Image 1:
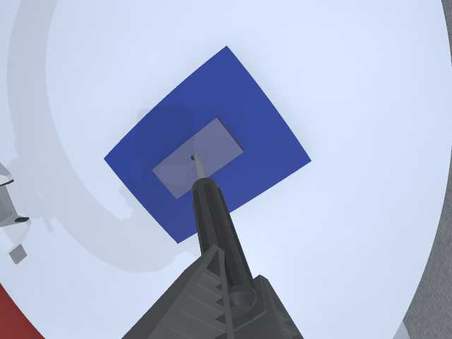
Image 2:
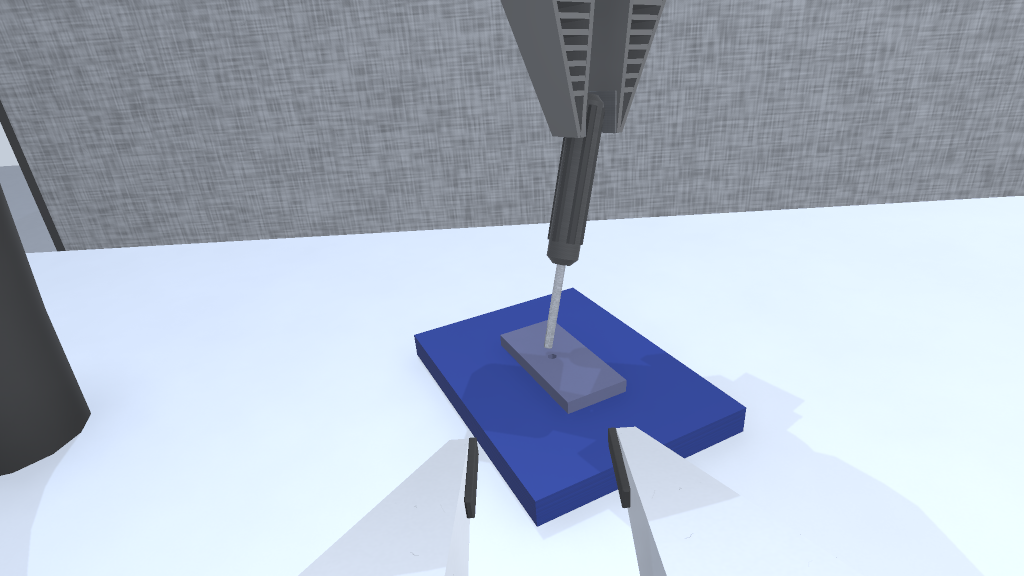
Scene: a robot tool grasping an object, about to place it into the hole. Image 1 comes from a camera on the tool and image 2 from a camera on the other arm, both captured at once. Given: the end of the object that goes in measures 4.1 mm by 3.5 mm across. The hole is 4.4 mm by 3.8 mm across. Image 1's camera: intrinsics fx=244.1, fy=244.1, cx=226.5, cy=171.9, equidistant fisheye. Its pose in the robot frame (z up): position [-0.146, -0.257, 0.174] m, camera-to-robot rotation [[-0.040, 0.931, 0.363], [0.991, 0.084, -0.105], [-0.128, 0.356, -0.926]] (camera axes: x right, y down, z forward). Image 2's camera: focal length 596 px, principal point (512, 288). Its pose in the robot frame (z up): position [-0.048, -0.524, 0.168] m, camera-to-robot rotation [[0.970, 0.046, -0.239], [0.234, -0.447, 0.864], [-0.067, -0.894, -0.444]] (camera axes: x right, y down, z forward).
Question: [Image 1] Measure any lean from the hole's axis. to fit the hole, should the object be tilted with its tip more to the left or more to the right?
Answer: right

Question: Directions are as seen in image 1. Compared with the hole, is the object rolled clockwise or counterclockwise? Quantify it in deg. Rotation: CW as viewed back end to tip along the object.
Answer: Can't tell exactly from this view: probably between 9° clockwise and 33° counterclockwise. I'd look again from closer, or from another side.

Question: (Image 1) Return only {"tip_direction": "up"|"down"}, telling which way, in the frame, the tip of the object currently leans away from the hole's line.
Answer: {"tip_direction": "up"}

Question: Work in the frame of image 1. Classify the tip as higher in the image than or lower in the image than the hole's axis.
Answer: Higher

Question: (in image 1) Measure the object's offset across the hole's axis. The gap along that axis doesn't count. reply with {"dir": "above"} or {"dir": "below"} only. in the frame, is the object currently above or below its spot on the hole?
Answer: {"dir": "above"}
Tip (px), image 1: (196, 155)
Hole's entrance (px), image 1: (193, 157)
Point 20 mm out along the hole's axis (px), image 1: (185, 167)
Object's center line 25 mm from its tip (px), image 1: (201, 173)
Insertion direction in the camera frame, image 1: [0.13, -0.36, 0.93]
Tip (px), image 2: (547, 347)
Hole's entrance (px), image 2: (552, 356)
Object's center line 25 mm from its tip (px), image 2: (556, 294)
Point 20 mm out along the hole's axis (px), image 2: (550, 318)
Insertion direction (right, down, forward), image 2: [0.07, 0.89, 0.44]
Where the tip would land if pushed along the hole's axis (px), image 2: (548, 352)
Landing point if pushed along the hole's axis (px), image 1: (197, 154)
